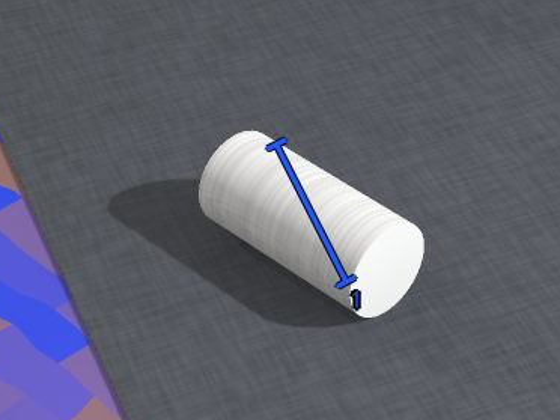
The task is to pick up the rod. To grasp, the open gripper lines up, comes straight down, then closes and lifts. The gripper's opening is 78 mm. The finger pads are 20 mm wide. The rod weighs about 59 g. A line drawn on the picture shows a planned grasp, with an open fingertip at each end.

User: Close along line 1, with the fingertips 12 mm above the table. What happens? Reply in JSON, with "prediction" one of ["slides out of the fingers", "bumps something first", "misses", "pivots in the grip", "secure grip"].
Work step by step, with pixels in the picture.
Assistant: Open fingertips: (276, 144) and (346, 281)
Way in: a finger hits the rod at (374, 226).
Answer: {"prediction": "bumps something first"}
